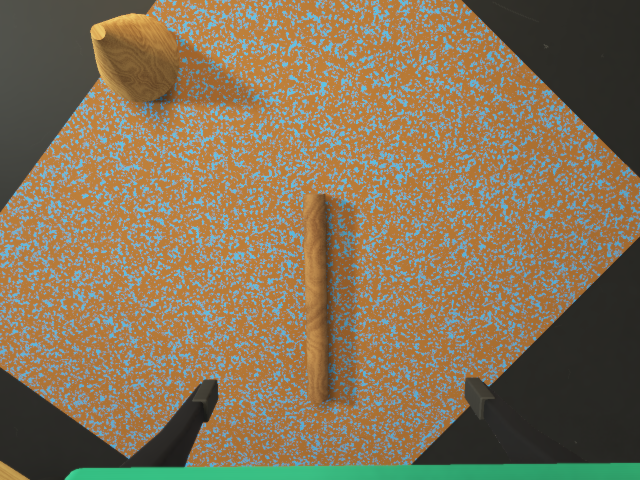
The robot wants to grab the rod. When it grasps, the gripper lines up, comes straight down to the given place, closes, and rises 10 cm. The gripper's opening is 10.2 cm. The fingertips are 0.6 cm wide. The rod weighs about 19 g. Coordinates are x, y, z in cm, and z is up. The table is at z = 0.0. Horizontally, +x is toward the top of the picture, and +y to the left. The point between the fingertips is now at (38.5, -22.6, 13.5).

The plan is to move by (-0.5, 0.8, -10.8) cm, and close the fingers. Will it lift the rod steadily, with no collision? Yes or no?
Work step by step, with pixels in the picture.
Open fingertips: (246, 310) and (392, 309)
Their height above the table: 2.7 cm
Way in: clear.
Between the pads: nothing. They close 1.1 cm short of it.
Answer: No

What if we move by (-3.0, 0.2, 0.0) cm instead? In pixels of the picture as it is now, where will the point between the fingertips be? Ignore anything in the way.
(335, 452)

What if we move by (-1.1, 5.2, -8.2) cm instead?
(250, 333)

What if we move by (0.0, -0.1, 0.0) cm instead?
(344, 388)

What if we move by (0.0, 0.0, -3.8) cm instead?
(336, 347)

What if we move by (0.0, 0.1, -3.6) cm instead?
(334, 349)

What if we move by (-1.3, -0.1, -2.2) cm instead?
(340, 389)

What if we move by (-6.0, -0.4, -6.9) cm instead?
(339, 416)
